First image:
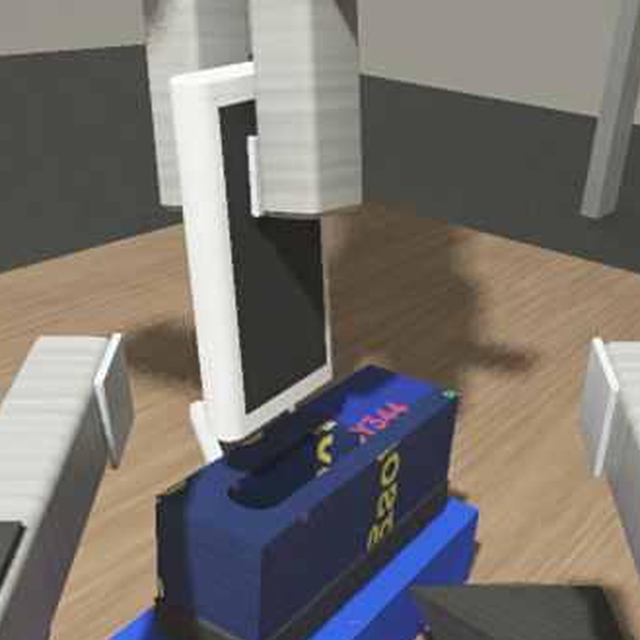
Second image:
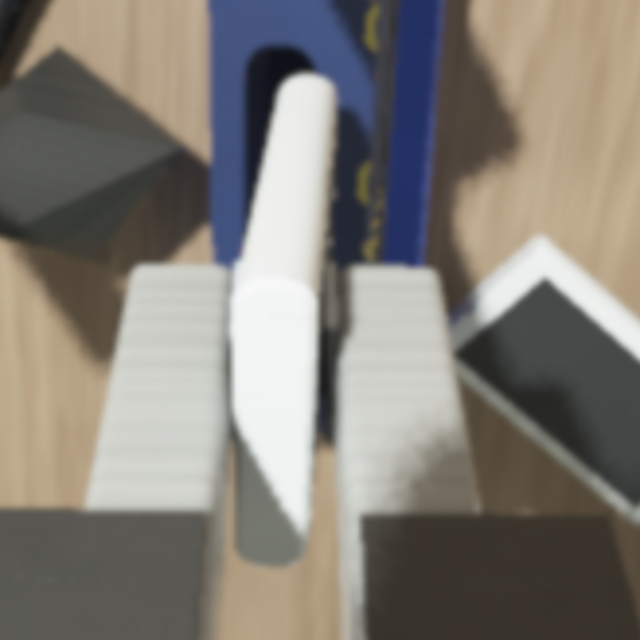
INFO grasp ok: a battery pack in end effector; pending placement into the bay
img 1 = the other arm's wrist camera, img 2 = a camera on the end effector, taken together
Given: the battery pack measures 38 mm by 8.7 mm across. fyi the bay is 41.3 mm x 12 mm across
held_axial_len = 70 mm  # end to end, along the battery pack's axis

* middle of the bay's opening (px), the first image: (298, 464)
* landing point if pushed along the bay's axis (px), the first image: (271, 456)
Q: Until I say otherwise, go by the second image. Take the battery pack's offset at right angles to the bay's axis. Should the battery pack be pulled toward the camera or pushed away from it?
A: pushed
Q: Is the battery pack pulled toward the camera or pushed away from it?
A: pulled
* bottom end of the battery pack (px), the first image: (273, 405)
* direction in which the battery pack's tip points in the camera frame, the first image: [0.04, 0.90, 0.43]
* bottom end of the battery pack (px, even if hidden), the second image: (305, 191)
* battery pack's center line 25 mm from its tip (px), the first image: (265, 296)
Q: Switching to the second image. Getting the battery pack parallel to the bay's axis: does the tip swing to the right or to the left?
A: right
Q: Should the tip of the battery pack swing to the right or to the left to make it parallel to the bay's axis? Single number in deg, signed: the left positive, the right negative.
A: -5
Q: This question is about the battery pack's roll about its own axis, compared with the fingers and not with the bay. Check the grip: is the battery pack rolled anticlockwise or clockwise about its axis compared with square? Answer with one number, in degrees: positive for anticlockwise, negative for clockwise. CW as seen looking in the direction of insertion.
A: -1
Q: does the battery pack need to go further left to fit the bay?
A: yes
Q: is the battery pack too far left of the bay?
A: no
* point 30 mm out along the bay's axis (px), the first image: (305, 340)
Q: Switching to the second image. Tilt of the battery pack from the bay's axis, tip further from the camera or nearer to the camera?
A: further
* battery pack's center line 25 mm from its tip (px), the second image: (296, 259)
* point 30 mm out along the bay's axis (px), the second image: (244, 242)
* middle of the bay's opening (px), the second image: (279, 163)
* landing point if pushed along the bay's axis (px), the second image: (317, 159)
